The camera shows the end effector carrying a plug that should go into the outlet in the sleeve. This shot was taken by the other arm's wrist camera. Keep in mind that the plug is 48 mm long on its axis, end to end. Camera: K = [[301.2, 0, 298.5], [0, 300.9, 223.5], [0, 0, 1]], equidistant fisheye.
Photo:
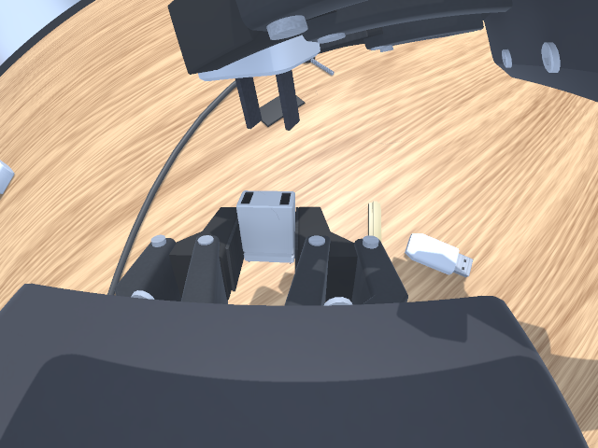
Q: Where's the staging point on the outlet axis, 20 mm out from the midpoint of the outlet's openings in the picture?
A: (262, 140)
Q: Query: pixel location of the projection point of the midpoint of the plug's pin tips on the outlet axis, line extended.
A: (261, 125)
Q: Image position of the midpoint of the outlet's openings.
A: (266, 198)
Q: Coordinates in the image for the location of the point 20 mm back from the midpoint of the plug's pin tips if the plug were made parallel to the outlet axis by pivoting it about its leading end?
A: (270, 56)
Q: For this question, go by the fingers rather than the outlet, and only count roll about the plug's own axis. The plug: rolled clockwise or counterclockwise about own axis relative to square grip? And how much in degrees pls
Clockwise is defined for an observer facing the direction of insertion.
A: clockwise, 1°
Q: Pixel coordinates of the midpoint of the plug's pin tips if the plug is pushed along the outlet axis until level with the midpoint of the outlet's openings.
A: (277, 199)
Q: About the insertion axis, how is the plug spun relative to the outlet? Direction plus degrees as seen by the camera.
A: CW 21°
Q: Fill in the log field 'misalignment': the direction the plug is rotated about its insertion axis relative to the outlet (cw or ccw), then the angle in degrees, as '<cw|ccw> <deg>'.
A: cw 21
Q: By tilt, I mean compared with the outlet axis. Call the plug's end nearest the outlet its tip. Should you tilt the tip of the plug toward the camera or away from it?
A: toward
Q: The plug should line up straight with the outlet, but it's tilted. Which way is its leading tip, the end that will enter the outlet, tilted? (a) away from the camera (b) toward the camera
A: a
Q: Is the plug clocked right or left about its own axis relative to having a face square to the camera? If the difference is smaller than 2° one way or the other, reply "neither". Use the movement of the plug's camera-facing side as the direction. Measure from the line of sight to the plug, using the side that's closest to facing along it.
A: left
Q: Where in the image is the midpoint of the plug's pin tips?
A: (273, 125)
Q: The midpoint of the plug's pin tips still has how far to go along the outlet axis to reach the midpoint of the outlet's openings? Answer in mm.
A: 25 mm
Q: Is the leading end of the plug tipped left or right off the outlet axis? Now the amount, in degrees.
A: right, 8°
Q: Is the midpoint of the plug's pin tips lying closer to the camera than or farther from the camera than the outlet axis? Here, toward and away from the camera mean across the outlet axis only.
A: closer
